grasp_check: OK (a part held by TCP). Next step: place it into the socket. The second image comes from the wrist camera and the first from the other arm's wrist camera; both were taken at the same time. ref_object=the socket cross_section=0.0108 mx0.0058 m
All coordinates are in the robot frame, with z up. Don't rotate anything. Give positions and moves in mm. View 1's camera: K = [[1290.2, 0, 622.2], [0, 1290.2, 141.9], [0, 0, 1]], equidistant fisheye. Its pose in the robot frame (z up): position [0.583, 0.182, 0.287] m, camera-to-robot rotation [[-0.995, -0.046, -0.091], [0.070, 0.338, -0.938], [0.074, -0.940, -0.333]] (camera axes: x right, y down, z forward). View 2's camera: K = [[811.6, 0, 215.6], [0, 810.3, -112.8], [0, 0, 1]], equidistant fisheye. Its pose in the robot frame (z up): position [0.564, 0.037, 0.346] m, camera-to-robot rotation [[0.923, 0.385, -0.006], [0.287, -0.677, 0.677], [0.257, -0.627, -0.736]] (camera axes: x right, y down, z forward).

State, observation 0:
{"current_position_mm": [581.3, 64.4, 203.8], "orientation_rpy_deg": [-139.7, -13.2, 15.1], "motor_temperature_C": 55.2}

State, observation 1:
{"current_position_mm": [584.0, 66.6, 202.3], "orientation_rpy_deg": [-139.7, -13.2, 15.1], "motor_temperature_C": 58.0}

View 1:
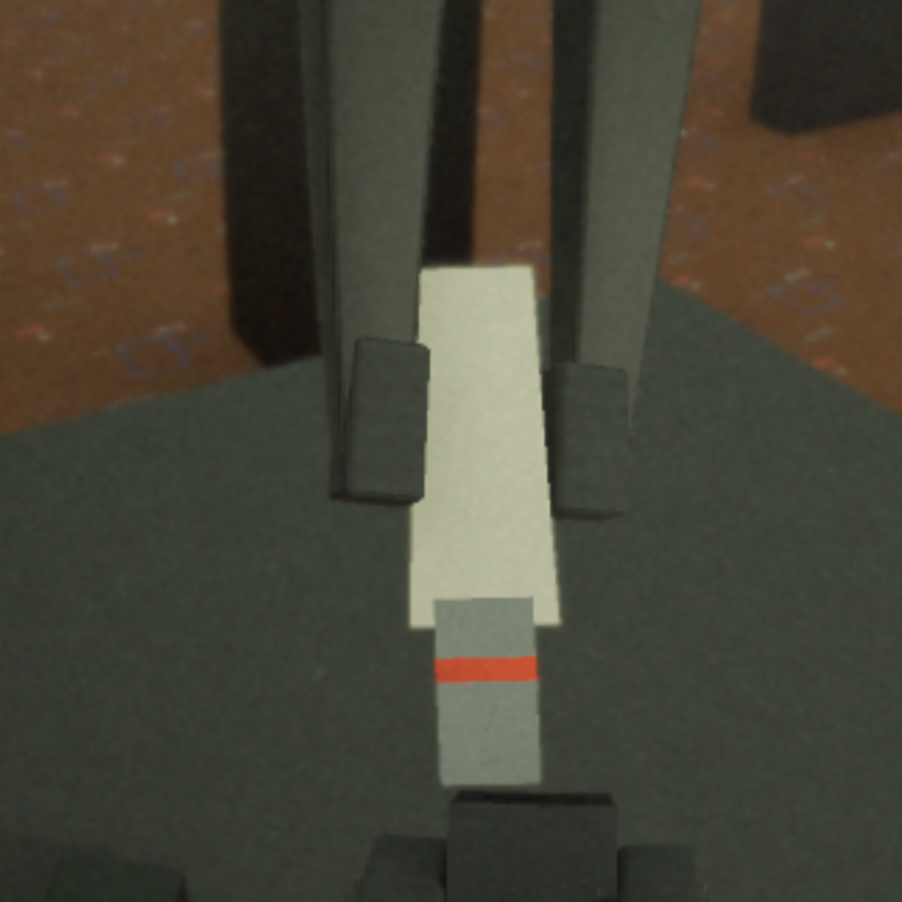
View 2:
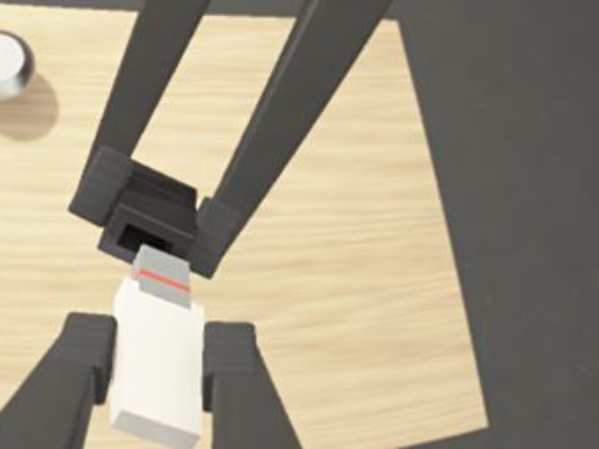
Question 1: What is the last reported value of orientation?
[-139.7, -13.2, 15.1]

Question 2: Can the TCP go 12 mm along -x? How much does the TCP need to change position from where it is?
[-12.0, 0.0, 0.0]
